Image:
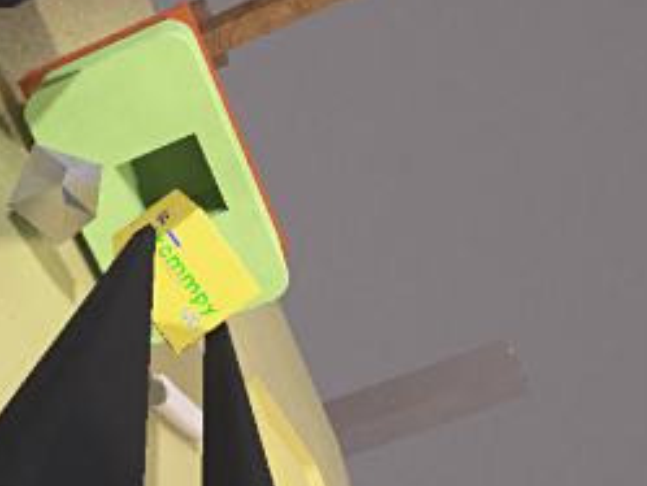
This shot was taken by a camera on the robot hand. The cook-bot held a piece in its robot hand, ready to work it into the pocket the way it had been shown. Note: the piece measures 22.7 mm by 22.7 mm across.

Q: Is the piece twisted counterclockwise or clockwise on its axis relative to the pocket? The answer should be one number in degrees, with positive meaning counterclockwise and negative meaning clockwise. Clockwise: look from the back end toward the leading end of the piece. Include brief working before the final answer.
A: Across its leading end, its midline runs from (136, 266) to (199, 219)
Matched to the pocket, that would run from (132, 259) to (203, 226)
So it's rolled about 12° counterclockwise
Final answer: 12
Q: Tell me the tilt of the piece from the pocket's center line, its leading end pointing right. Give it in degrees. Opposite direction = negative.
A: -4
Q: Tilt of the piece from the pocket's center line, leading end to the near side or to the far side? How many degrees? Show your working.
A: Leading end at (167, 242)
50 mm back along its center line: (181, 269)
If it were straight, that would be at (162, 319)
The difference has a component of 47.7 px to the near side
At about 3.88 px/mm, that's 47.7 / 3.88 = 12.3 mm
Its back end leans asin(12.3 / 50) = 14° that way, so its leading end points to the far side
Final answer: far side, 14°
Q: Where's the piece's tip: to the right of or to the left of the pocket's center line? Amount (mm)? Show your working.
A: Leading end at (167, 242), pocket at (172, 188)
Gap along the axis ≈ 49.0 mm
Pushed straight in, it lands at (171, 191)
Its miss has a component of 0.8 px left
Scale that way ≈ 2.89 px/mm
Offset = 0.8 / 2.89 = 0.3 mm
Final answer: left, 0.3 mm
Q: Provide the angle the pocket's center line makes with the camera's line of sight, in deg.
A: 17°
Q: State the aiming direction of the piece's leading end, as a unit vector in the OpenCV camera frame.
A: [-0.09, -0.17, 0.98]
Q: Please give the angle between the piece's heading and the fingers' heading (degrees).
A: 15°
